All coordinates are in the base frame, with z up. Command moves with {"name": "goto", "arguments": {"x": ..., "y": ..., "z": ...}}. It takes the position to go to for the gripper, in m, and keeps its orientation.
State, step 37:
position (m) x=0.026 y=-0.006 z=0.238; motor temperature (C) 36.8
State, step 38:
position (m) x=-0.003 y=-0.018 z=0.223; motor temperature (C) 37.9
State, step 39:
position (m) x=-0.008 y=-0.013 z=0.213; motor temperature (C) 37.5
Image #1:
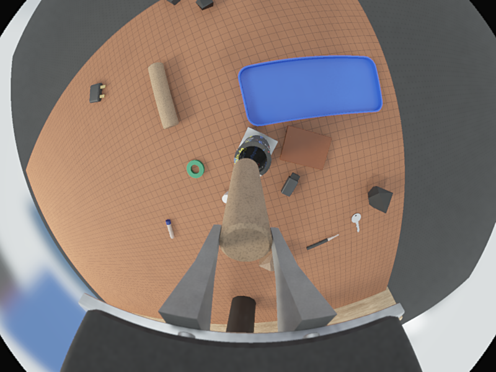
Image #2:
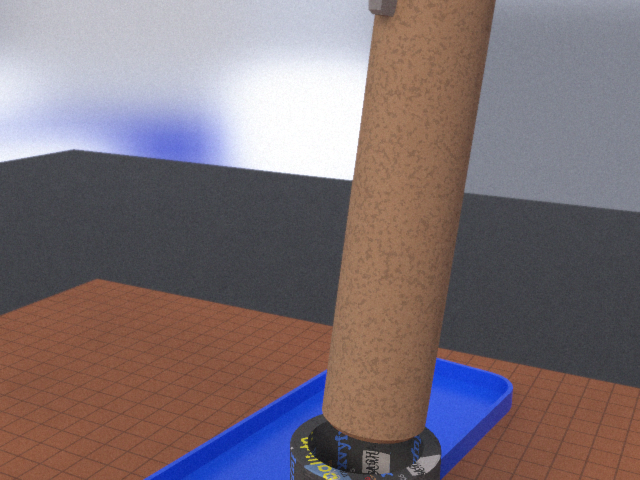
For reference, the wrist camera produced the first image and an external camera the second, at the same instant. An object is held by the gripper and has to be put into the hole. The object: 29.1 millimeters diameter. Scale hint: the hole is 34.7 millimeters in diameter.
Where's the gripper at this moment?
x=-0.008 y=-0.013 z=0.213

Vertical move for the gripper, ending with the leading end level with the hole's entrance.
{"name": "goto", "arguments": {"x": -0.008, "y": -0.013, "z": 0.200}}
